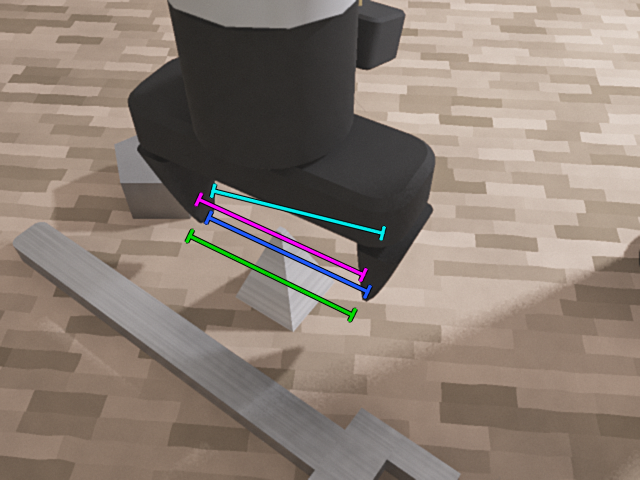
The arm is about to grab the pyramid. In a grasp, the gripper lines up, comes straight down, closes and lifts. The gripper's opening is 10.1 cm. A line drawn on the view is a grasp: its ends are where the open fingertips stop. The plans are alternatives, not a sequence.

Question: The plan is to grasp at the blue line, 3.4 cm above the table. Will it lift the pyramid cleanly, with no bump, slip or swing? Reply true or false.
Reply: true

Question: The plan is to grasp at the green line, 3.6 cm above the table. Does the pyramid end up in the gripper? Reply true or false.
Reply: false

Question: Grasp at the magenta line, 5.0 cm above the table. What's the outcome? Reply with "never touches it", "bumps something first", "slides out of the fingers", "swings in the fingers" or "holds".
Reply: holds
